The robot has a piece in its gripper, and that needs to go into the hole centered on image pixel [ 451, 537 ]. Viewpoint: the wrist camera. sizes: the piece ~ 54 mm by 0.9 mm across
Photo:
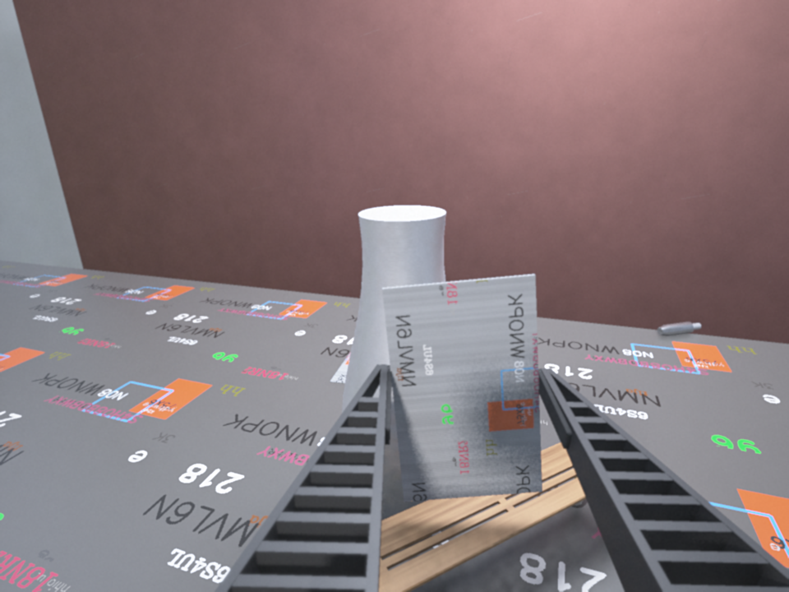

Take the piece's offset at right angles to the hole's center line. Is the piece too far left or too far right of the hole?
right
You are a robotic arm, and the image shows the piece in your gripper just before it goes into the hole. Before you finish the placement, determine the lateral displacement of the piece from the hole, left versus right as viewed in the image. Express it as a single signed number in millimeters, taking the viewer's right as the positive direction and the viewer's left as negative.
+7.6 mm
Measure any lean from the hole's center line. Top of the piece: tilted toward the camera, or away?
Away
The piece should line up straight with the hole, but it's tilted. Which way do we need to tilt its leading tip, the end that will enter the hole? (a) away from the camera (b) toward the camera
a
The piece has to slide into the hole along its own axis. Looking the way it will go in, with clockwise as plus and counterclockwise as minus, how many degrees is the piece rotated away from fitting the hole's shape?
+29°
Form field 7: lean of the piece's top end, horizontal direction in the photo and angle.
Left, 5°
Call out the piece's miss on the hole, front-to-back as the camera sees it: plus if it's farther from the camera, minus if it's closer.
+11.1 mm
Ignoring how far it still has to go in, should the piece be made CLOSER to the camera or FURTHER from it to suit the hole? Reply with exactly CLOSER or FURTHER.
CLOSER
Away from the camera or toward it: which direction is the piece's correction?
Toward the camera.
